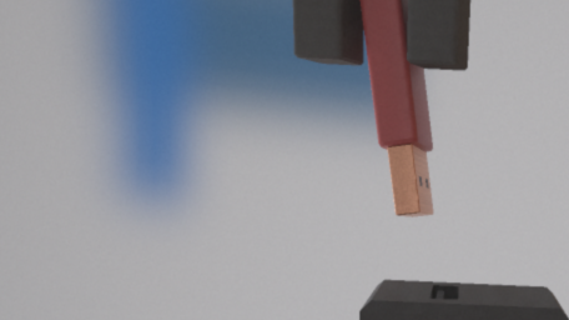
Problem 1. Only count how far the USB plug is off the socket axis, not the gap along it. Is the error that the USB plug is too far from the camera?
No
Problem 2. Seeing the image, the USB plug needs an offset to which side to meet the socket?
The right
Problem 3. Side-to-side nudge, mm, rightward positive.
6 mm
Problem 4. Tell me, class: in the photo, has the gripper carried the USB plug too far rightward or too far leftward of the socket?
It has carried it too far leftward.
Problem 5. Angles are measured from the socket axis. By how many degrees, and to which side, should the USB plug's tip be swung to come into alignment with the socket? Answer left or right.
9 degrees, left
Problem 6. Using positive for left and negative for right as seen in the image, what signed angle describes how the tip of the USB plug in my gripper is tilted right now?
-9°
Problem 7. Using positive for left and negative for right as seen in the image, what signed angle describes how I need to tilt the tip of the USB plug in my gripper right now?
9°
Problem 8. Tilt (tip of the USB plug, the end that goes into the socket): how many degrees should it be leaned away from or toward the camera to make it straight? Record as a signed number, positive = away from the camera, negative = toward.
8°
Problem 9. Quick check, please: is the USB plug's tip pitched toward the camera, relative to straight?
Yes
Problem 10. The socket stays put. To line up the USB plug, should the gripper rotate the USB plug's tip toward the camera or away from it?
Rotate the tip 8° away from the camera.
